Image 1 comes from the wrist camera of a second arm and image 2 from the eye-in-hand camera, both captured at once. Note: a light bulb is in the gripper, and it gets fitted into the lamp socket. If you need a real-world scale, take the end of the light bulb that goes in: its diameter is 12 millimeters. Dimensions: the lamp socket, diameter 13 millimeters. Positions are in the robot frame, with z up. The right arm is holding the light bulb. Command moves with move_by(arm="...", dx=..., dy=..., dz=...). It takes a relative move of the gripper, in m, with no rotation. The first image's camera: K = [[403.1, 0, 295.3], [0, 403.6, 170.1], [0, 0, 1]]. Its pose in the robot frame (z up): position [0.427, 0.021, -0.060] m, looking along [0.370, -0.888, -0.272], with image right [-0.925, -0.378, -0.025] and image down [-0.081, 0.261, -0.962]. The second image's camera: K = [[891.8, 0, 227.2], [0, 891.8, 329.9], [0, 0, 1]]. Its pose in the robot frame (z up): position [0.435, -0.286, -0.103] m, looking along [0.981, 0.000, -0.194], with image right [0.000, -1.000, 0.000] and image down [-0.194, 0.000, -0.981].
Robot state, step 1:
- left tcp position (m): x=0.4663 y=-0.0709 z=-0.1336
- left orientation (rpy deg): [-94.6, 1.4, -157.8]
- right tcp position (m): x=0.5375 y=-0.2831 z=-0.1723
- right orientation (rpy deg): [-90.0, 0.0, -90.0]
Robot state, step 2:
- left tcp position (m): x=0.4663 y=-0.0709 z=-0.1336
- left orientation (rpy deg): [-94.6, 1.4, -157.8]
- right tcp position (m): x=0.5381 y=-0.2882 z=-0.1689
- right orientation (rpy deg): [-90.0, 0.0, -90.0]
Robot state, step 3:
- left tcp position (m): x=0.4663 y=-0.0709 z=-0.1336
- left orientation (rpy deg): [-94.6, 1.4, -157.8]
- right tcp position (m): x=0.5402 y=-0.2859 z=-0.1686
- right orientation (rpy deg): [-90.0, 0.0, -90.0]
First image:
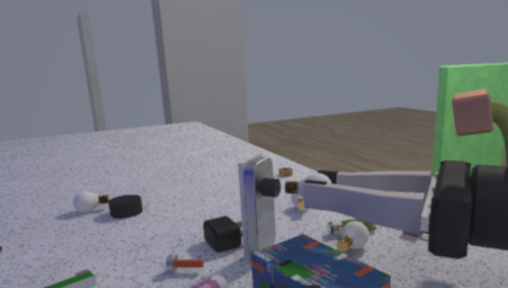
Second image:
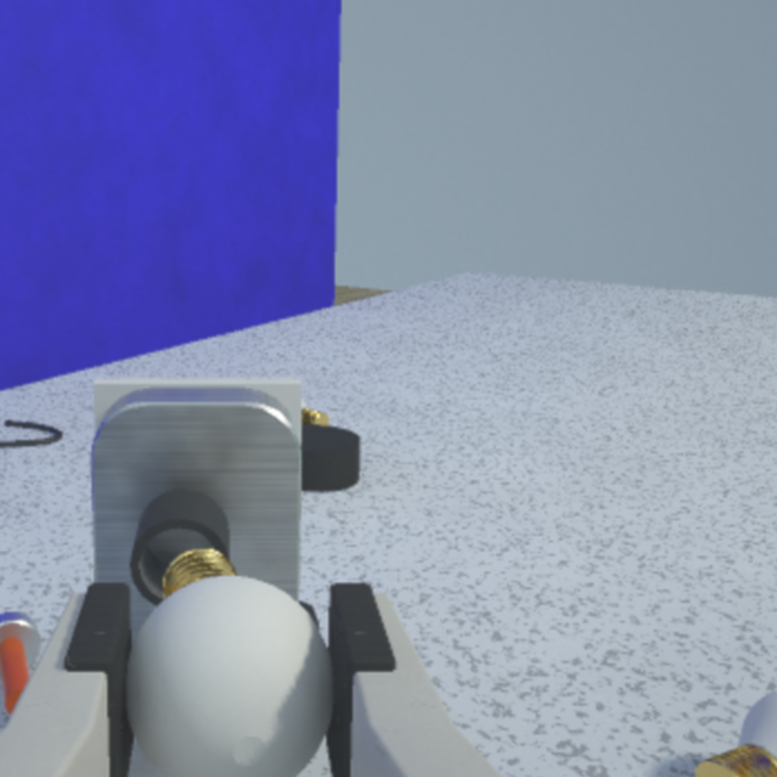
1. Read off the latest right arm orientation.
[-90.0, 0.0, -90.0]

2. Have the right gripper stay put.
move_by(arm="right", dx=0.0000, dy=0.0000, dz=0.0000)
